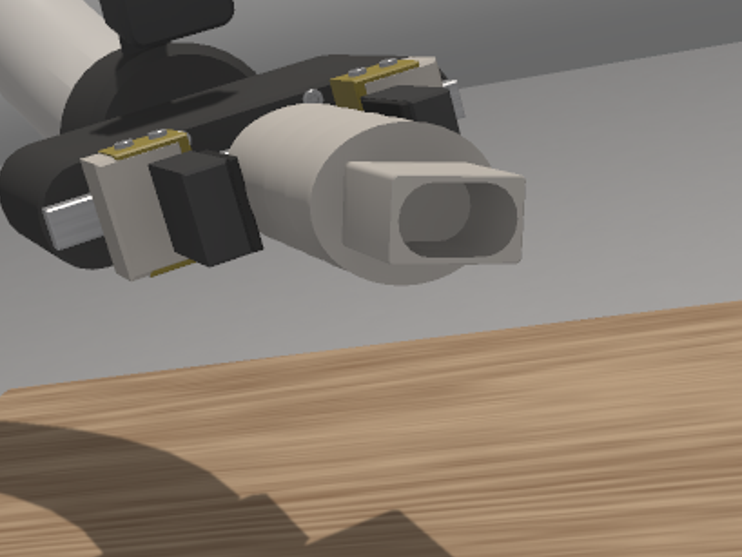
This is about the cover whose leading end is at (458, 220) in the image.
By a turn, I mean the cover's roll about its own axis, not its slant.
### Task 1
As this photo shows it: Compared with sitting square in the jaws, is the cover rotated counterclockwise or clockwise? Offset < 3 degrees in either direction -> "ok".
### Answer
Clockwise

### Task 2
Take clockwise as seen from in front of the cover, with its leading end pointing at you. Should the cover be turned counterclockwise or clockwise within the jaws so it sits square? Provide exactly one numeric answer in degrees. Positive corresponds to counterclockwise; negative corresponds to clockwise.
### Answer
18

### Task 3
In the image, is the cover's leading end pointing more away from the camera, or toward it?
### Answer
Toward

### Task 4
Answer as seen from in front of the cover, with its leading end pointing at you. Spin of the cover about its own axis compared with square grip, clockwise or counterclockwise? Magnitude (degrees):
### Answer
Clockwise, 18 degrees

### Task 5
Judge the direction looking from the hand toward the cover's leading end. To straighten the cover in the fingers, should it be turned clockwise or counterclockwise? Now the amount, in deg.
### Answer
Clockwise, 18 degrees
